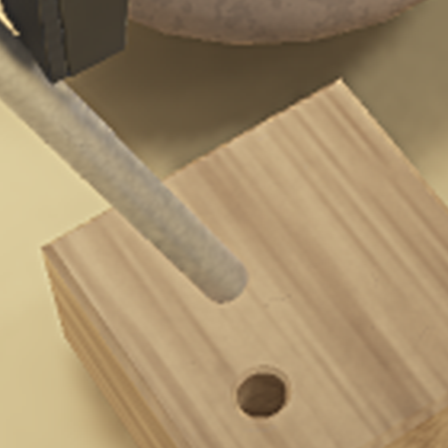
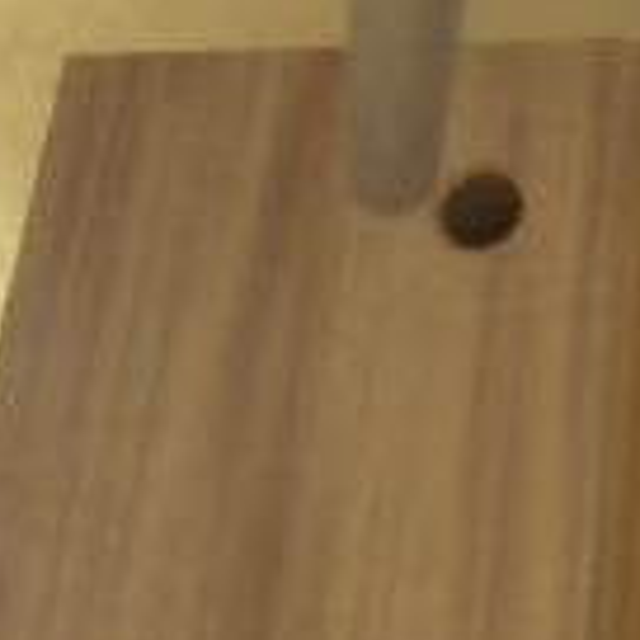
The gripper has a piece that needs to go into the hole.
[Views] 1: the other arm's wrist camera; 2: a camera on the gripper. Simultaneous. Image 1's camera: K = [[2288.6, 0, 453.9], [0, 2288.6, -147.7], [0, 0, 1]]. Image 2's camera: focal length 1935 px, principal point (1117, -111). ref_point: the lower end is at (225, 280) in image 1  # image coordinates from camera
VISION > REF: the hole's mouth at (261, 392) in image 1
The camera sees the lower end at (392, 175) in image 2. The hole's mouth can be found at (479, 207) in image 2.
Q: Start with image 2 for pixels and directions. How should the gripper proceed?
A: Tilt the piece's top 19° left and 4° toward the top of the picture, pivoting on its lower end. Move the piece 0.5 cm toward the top of the picture. Then guide it straight in.
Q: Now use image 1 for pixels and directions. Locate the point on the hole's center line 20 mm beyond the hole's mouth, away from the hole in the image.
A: (249, 313)
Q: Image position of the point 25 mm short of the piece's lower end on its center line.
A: (140, 197)
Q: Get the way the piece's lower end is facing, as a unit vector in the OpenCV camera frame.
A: [0.32, 0.54, 0.78]
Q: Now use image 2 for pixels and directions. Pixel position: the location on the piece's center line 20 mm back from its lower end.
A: (400, 87)
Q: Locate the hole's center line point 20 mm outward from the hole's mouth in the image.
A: (403, 114)
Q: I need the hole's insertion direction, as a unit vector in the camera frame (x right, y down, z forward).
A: [-0.01, 0.48, 0.88]
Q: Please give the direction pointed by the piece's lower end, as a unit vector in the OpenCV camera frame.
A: [-0.34, 0.40, 0.85]
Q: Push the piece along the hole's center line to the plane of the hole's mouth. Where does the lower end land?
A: (475, 268)
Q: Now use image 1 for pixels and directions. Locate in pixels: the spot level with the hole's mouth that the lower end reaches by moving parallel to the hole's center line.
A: (239, 365)
